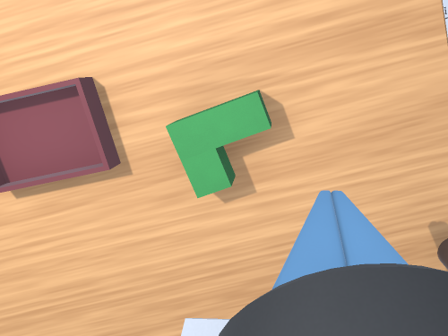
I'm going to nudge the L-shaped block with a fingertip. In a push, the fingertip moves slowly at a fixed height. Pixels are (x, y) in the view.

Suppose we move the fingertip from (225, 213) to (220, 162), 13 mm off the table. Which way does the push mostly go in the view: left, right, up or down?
up

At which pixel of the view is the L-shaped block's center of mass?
(217, 138)

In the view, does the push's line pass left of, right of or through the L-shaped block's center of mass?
Through it

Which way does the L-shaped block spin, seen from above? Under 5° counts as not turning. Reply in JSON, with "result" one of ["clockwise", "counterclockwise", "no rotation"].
{"result": "no rotation"}
